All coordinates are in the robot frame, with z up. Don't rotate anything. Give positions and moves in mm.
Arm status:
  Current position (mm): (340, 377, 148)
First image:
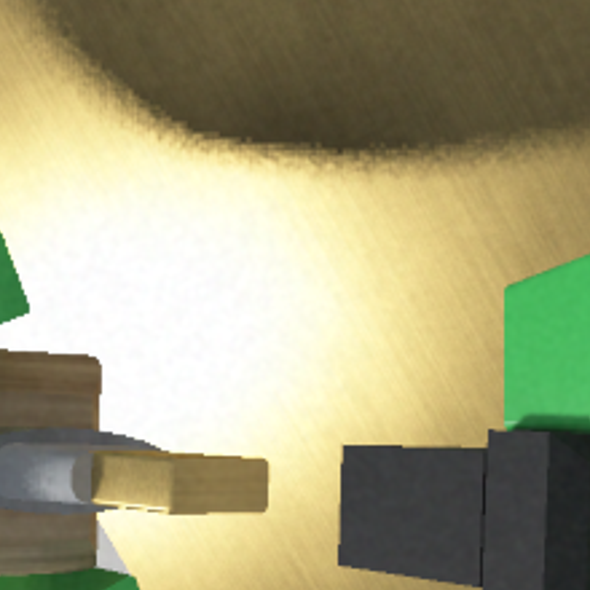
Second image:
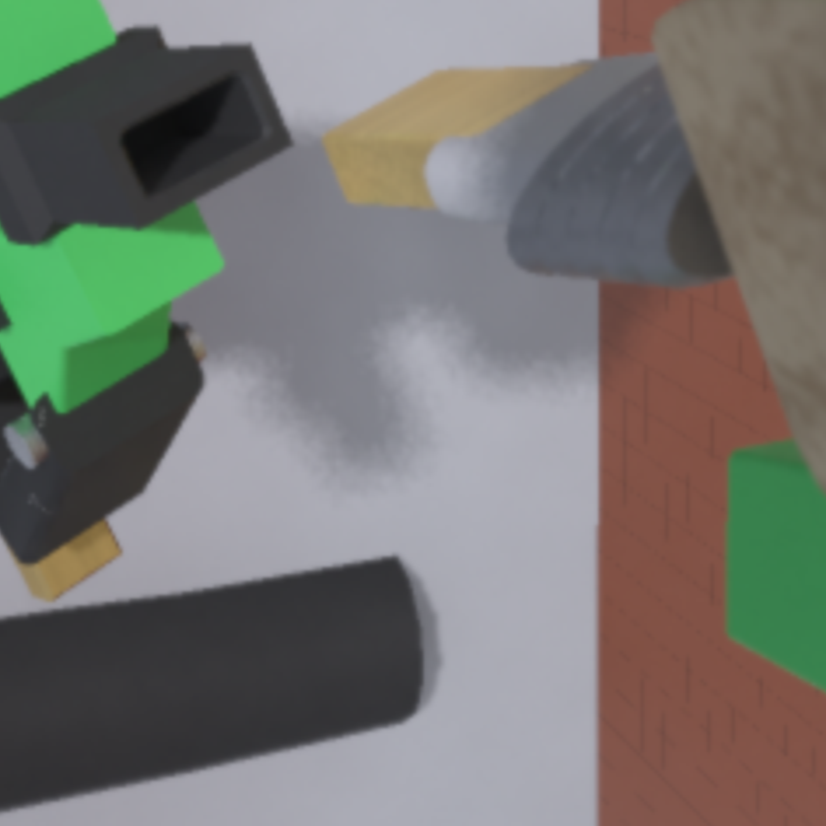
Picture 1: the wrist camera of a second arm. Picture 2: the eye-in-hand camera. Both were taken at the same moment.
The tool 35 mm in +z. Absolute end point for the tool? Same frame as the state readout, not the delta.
(340, 377, 183)
